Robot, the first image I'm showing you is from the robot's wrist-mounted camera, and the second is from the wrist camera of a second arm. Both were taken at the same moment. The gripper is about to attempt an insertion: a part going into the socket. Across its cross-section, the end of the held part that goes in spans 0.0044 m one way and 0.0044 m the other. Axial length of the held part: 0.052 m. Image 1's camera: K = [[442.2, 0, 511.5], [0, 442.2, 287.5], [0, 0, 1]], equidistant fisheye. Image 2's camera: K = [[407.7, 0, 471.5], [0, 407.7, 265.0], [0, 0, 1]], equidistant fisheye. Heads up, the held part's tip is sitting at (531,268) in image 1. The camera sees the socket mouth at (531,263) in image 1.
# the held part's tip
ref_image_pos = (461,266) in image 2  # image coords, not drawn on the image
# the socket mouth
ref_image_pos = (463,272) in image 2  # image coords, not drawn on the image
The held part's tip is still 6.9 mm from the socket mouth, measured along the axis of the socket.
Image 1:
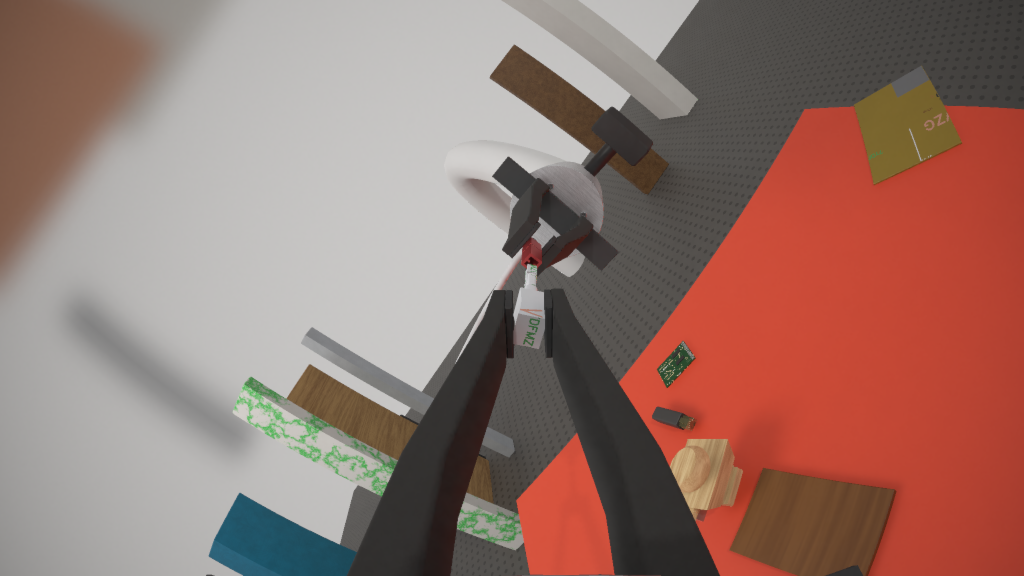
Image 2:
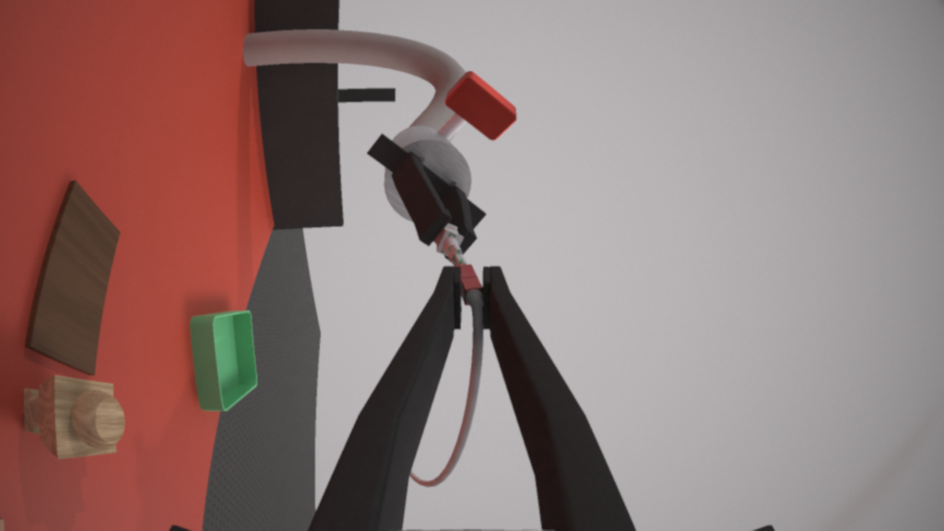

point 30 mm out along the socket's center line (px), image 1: (530,290)
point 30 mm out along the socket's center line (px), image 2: (453,248)
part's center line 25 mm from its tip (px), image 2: (452,248)
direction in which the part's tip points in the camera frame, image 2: [0.21, 0.36, -0.91]
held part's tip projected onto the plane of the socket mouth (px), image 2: (463,272)
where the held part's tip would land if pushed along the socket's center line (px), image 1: (531,263)
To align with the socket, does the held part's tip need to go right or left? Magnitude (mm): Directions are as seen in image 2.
0 mm
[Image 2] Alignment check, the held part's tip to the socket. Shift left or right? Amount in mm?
0 mm
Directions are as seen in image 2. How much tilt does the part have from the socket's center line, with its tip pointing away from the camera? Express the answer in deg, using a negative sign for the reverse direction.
-1.5
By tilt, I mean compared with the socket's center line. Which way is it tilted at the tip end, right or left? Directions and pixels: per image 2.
right
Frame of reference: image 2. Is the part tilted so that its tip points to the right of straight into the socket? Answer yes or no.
yes
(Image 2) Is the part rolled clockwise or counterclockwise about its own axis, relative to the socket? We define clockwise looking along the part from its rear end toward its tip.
counterclockwise
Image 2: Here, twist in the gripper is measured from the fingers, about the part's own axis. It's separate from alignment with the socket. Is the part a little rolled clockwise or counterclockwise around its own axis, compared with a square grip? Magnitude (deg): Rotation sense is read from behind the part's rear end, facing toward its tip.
14.3 degrees clockwise
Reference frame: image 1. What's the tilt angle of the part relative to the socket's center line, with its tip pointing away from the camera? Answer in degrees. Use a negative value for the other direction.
-2.4
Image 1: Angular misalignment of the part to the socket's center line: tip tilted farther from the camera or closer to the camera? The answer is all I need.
closer
